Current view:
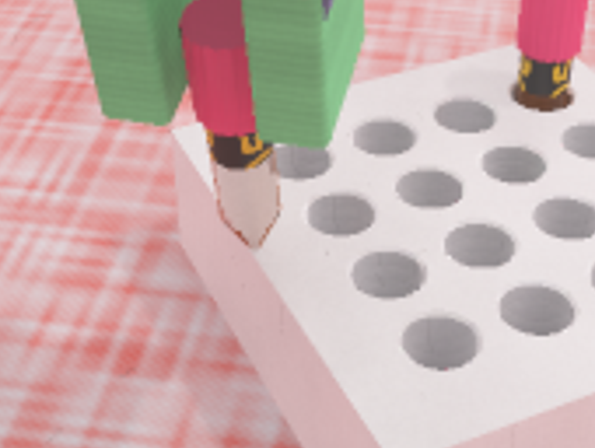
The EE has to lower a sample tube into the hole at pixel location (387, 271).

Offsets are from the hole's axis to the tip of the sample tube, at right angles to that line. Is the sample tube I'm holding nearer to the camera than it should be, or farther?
It's farther than it should be.
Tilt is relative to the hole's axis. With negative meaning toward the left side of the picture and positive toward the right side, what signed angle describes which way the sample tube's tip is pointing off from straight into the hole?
+3°
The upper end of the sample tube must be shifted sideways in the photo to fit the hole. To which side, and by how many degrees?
Right, 3°
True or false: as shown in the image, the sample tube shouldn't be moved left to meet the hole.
True
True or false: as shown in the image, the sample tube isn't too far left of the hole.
False
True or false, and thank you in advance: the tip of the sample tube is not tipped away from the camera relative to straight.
False
